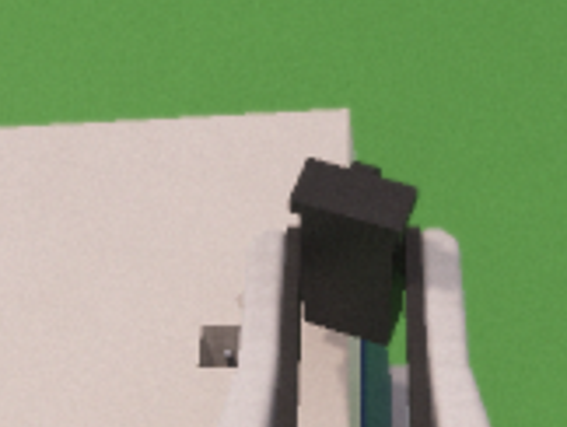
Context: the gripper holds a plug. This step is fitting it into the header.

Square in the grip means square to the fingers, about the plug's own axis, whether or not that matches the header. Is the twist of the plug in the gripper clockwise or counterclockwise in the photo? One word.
clockwise
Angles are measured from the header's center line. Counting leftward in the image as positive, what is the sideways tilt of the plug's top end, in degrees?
-5°
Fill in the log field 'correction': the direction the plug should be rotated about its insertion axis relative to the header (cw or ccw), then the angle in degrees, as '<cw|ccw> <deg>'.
ccw 19
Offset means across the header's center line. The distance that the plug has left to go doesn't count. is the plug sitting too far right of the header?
yes
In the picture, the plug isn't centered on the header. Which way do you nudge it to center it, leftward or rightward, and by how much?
Leftward, 11.6 mm
